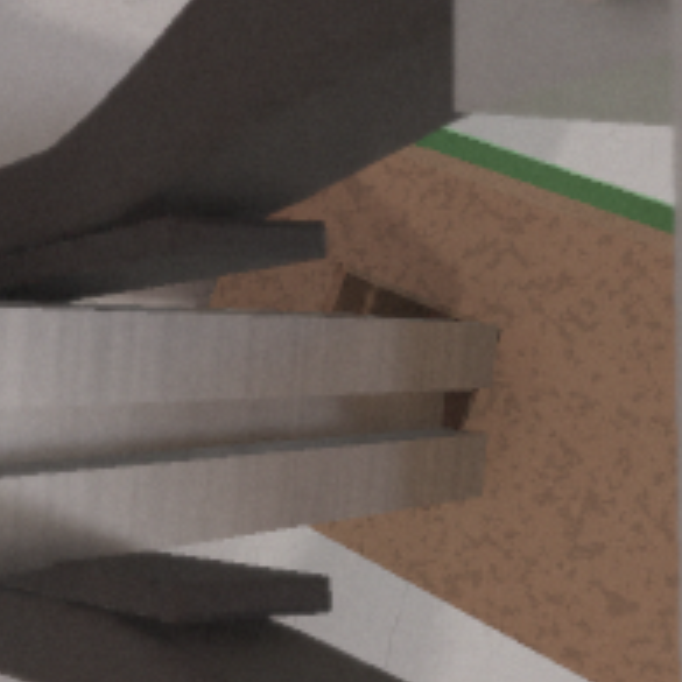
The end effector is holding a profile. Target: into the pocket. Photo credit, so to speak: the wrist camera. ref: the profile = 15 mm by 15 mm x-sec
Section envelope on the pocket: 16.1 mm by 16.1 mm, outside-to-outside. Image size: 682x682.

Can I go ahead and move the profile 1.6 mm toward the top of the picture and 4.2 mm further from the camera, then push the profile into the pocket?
No. Swing the profile's rear end 3° further from the camera, pivoting on its tip. Turn it 18° clockwise, as seen from its rear end. Then make that move, and slide it straight in.
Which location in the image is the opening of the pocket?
(383, 384)
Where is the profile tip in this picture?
(408, 402)
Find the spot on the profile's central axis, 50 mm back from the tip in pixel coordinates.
(77, 419)
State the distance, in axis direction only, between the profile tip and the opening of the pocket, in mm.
3.0 mm
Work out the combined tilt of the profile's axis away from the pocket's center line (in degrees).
3°
